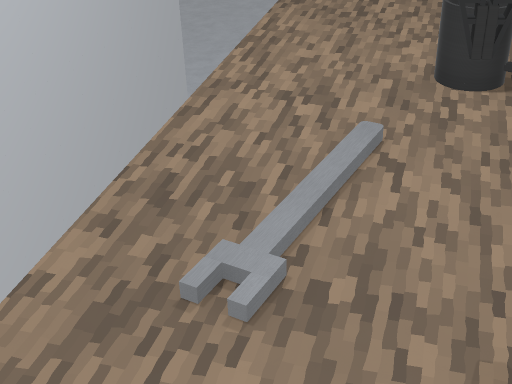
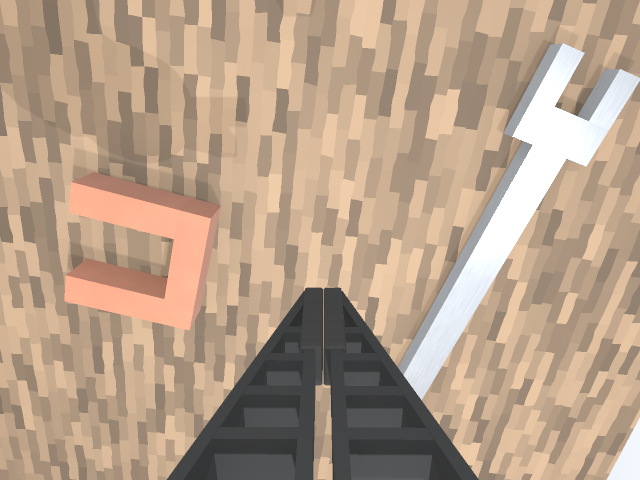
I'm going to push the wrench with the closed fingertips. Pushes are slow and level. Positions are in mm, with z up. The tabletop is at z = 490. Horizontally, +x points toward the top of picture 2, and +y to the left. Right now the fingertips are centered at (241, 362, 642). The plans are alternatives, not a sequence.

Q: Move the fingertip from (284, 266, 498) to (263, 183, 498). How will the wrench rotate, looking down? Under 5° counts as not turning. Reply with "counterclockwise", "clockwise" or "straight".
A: clockwise

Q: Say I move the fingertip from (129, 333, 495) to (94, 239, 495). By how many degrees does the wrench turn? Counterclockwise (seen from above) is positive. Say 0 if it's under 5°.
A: 22

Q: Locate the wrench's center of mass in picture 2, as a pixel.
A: (485, 251)

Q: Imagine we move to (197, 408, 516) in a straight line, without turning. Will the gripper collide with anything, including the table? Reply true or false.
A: false

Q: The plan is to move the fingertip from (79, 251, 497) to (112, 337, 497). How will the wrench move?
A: It slides, and turns clockwise by about 25° (seen from above).

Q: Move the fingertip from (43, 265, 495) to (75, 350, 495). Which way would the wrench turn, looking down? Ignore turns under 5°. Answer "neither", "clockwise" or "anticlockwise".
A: clockwise

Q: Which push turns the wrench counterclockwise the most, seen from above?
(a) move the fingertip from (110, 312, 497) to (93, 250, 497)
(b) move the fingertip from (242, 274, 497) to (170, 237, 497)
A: (a)

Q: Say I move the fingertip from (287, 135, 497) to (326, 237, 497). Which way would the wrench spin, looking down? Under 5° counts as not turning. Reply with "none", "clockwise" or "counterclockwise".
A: counterclockwise
